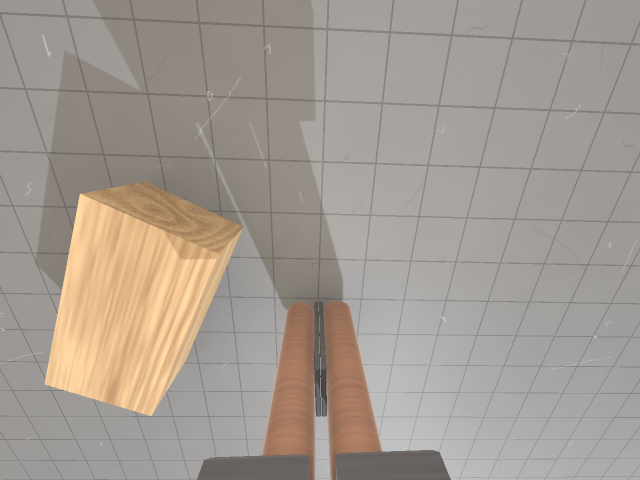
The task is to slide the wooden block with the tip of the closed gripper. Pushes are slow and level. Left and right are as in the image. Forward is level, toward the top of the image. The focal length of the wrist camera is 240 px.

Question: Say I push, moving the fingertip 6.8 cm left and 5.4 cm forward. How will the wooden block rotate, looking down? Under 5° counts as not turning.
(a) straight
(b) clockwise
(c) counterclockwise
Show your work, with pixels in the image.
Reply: The push goes from [319, 321] to [152, 215].
In the image, it goes mostly left.
The center of mass is at [148, 302]. Projected to the push's height, it's at [158, 293].
The push's line passes above the center of mass.
Pushing left, above the center of mass, turns it counterclockwise.
Answer: c

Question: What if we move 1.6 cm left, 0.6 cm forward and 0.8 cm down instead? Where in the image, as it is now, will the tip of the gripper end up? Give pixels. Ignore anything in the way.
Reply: [287, 301]

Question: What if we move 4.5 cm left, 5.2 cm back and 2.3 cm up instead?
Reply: [225, 444]
